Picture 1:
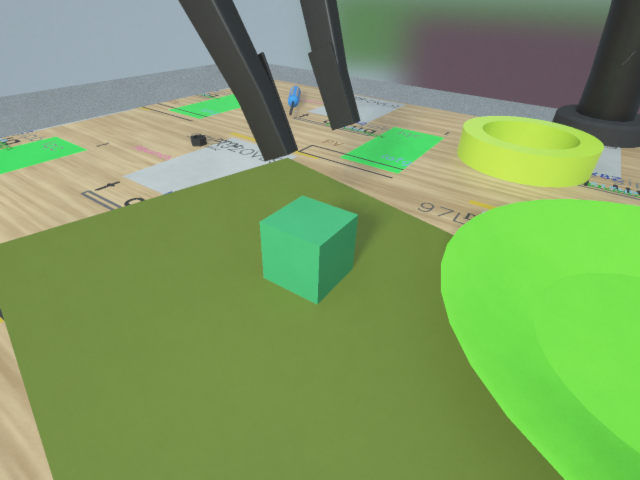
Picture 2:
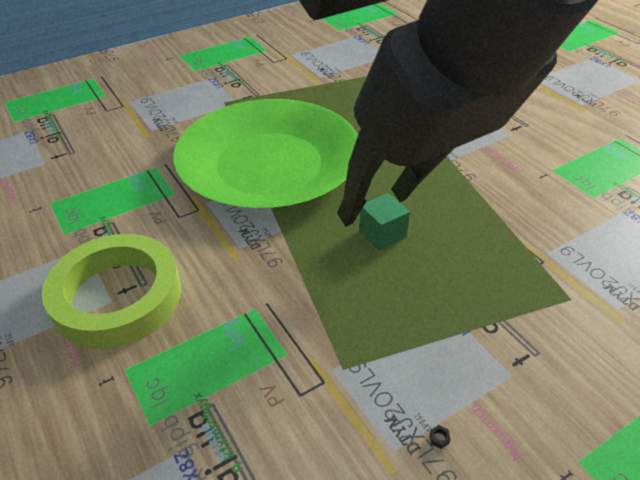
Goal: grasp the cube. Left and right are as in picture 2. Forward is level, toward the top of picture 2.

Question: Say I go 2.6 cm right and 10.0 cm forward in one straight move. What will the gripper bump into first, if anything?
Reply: Nothing
